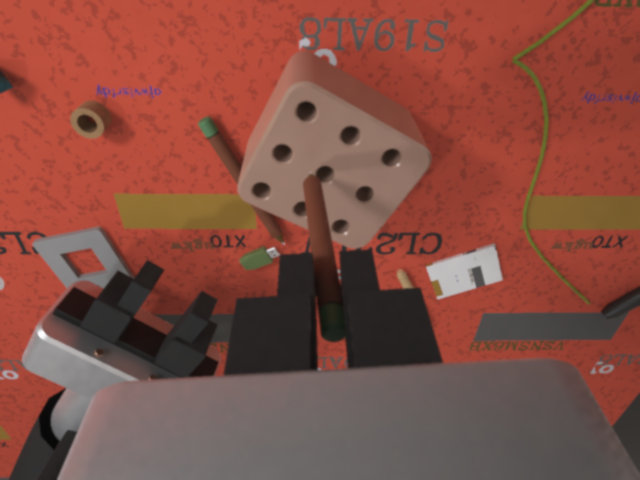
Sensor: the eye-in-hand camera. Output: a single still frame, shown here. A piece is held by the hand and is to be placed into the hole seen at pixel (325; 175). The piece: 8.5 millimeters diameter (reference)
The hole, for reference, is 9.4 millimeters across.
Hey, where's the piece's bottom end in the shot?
(310, 173)
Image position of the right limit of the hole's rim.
(334, 174)
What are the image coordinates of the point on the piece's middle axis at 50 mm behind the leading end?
(320, 235)
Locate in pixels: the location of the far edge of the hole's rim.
(325, 183)
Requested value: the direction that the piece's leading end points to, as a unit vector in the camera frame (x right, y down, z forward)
[-0.09, -0.61, 0.79]
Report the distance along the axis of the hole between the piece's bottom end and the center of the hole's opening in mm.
6.6 mm
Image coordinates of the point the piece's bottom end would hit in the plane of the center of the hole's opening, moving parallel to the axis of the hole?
(310, 166)
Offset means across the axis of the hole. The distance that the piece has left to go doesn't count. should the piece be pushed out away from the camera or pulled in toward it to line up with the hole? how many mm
pushed out away from the camera, 5.4 mm
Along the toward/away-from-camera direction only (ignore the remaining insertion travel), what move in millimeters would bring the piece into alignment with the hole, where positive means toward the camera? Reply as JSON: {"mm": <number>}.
{"mm": -5.4}
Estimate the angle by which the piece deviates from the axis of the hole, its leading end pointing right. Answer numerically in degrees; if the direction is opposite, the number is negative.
-4
